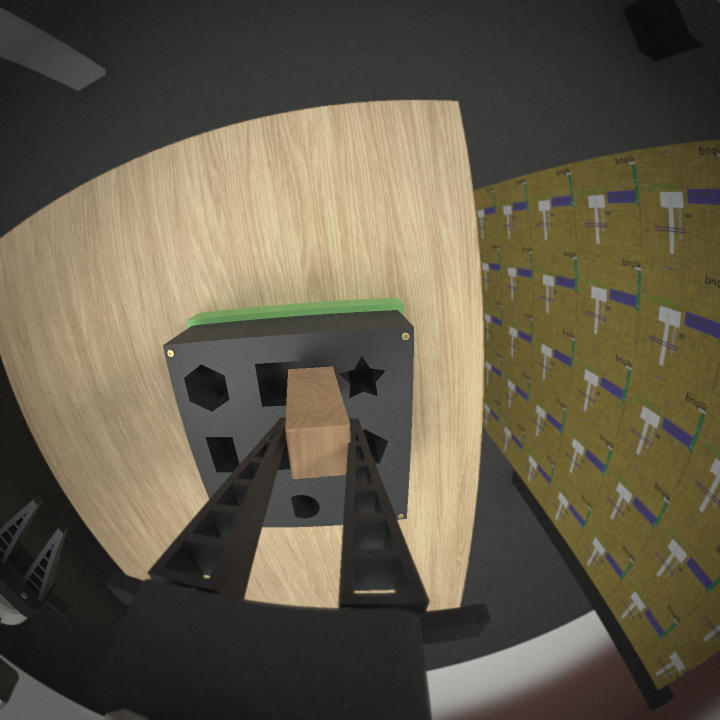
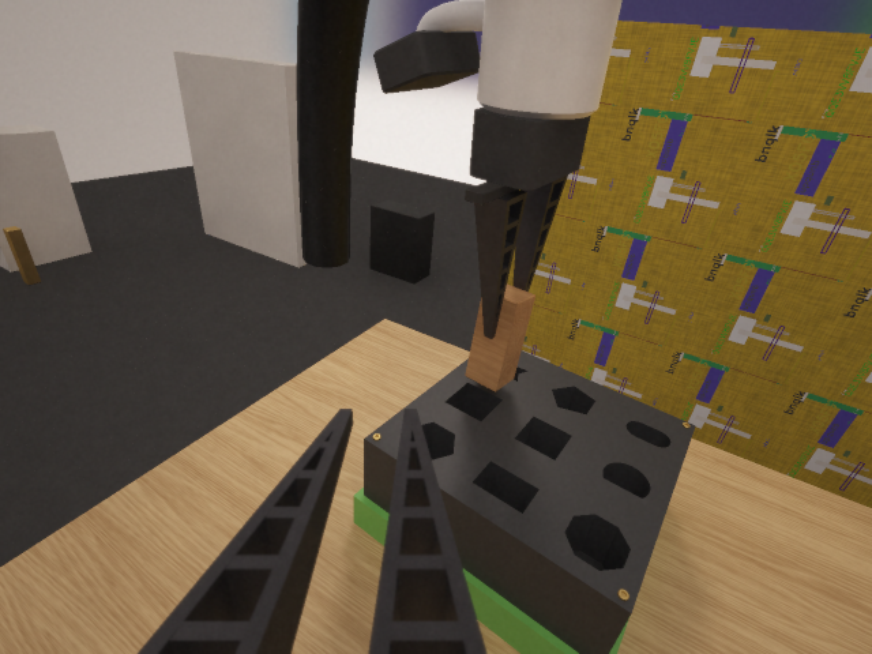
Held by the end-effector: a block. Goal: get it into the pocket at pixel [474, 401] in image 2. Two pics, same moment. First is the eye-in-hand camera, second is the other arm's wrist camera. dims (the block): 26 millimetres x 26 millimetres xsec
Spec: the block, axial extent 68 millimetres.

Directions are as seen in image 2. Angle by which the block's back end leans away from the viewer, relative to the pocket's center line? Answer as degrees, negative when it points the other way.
5.1
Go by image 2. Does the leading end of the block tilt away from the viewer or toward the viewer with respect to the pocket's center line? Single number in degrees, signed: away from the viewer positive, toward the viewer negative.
-5.1
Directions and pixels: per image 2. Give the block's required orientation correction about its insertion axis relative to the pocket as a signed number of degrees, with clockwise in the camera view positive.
-2.3°
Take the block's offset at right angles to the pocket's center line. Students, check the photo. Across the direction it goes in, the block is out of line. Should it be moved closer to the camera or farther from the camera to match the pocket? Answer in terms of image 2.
Closer
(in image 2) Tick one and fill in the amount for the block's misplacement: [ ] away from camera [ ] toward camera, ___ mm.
Away from camera, 18.2 mm
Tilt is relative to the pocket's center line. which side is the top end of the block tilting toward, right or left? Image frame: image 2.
right
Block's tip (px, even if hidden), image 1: (311,387)
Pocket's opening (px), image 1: (281,384)
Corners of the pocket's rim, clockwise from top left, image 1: (254,363), (302,360), (307,404), (262,406)
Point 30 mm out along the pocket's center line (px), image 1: (273,407)
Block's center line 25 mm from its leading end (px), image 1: (313,407)
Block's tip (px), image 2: (489,378)
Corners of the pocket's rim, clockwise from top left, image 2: (444,402), (467,382), (502,400), (481,421)
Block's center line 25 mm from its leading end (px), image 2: (496,348)
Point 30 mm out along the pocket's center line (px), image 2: (479,366)
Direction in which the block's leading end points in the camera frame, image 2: [-0.15, 0.89, 0.43]
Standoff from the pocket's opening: 8.8 mm
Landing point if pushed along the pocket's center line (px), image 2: (487,387)
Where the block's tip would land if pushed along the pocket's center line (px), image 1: (312,381)
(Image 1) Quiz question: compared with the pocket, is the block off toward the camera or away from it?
Toward it
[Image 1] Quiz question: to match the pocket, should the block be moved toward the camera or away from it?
Away from it
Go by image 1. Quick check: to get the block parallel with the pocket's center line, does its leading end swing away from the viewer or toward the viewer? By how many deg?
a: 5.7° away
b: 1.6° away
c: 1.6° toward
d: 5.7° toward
c
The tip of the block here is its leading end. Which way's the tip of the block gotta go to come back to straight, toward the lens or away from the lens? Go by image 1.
Toward
